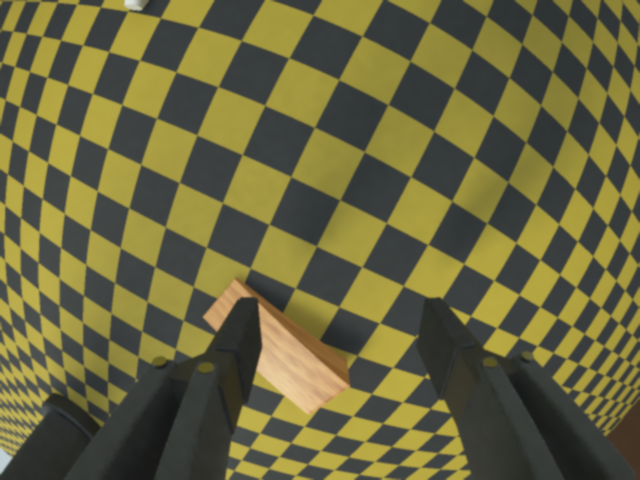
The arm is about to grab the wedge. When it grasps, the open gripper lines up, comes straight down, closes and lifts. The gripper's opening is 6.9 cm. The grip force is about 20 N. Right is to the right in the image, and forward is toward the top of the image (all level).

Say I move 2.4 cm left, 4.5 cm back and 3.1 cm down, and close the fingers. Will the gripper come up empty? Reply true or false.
true

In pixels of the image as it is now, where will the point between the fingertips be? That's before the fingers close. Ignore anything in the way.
(294, 360)

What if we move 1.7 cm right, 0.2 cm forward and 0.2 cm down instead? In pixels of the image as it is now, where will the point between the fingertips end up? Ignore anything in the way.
(382, 318)

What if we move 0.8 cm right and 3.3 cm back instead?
(356, 381)
